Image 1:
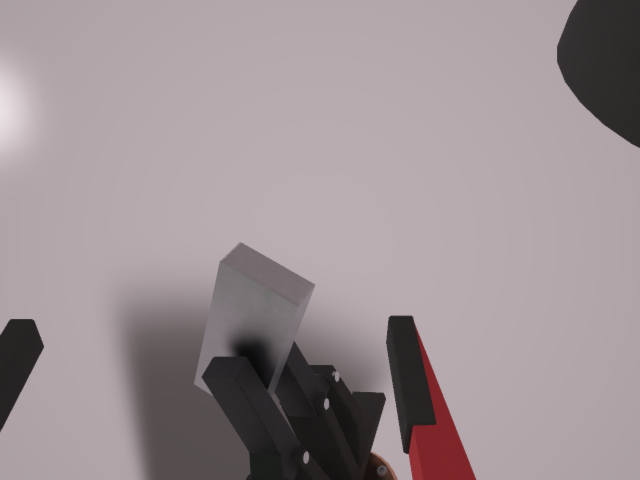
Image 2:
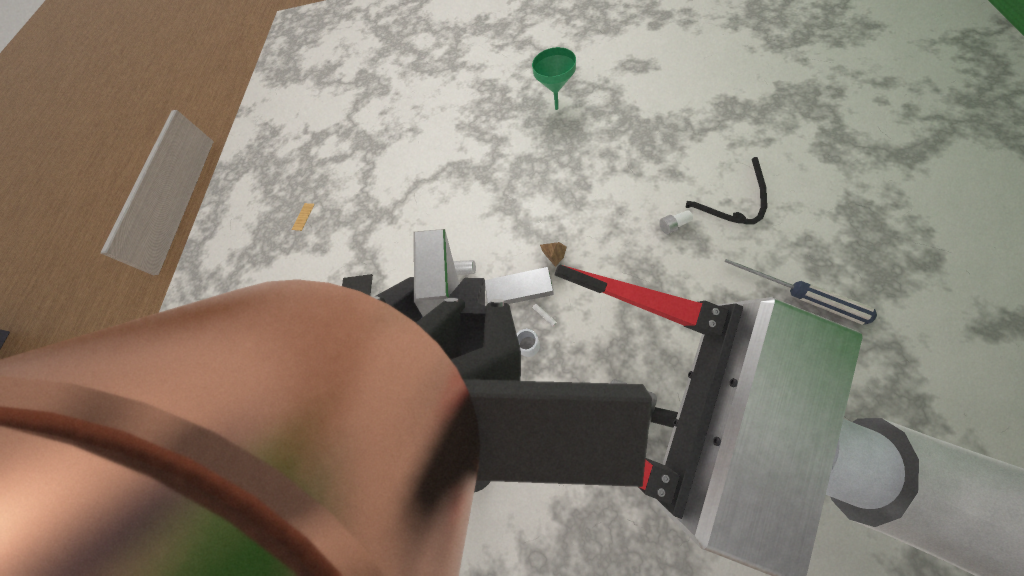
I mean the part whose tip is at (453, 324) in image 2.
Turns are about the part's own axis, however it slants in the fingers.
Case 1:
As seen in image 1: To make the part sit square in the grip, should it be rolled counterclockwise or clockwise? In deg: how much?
counterclockwise, 8°

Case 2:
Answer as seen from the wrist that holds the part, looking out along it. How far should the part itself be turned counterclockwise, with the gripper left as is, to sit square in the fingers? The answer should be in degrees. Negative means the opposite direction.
-8

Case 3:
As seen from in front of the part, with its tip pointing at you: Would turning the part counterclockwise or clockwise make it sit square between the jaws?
counterclockwise

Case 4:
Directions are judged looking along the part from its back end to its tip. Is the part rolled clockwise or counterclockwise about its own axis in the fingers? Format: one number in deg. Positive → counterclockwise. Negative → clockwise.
8
